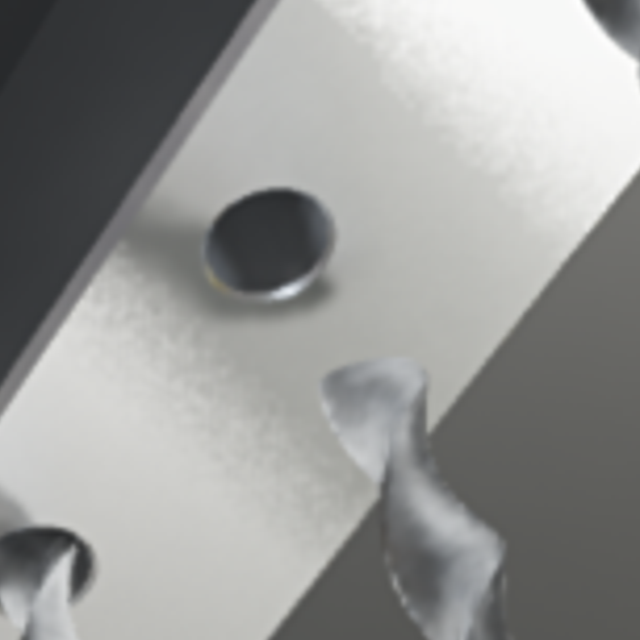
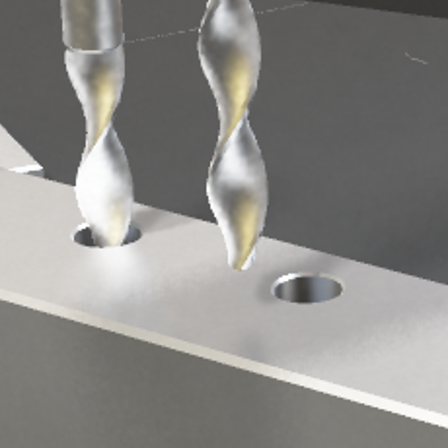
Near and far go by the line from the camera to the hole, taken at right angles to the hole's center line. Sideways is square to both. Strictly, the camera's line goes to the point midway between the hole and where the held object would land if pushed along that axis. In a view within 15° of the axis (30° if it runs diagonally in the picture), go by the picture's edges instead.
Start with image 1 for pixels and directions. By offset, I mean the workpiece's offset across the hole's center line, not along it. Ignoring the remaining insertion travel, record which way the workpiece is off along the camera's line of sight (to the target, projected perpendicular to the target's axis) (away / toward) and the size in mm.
Away, 8 mm
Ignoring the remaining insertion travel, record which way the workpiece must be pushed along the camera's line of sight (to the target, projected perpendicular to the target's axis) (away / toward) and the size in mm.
Toward, 8 mm
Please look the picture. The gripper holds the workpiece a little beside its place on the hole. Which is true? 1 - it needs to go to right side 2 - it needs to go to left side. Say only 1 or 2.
2
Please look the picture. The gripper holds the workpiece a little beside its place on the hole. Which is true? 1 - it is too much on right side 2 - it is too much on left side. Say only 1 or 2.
1
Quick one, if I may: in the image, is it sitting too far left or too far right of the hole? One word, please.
right
